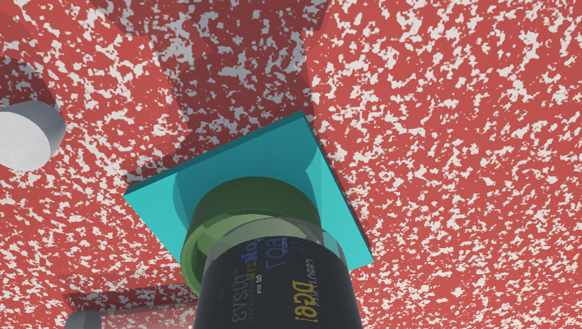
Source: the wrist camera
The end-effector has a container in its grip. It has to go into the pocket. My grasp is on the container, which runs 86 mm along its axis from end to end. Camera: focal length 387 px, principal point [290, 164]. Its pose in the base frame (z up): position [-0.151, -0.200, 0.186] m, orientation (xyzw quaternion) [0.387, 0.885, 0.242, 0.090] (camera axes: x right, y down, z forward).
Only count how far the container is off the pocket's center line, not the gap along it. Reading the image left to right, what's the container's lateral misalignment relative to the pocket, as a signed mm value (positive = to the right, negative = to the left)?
+8.4 mm

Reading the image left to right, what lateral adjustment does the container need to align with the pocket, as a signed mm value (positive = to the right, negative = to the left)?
-8.4 mm

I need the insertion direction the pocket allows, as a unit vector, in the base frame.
[0.00, 0.00, -1.00]

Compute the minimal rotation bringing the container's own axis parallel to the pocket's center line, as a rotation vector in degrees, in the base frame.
[1, 1, 0]

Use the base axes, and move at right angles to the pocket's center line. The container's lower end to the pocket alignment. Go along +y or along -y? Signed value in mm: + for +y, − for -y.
+3.7

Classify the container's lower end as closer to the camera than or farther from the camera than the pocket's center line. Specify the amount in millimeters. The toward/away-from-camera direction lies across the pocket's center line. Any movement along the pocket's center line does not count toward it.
Closer, 16.0 mm

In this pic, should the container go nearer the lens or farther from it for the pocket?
Farther

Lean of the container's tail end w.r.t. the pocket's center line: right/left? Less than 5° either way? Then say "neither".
neither

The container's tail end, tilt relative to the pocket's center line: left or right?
Right

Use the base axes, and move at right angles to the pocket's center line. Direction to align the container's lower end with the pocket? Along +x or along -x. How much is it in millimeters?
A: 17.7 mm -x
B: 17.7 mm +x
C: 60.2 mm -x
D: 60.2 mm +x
B

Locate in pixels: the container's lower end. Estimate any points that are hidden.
[276, 268]

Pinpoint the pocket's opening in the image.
[253, 267]

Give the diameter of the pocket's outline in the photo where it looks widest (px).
127 px

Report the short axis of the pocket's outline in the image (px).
93 px

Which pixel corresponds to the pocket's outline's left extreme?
[189, 266]

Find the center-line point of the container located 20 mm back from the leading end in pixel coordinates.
[277, 316]

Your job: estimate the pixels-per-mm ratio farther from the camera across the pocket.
1.8

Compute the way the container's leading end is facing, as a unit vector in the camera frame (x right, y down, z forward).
[-0.06, -0.50, 0.86]

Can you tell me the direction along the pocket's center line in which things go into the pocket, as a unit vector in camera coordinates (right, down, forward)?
[-0.03, -0.50, 0.87]

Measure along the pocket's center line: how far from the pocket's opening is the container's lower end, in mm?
16.2 mm

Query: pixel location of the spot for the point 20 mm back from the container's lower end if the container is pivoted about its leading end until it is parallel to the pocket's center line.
[275, 316]

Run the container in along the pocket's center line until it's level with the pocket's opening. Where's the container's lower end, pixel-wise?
[276, 238]
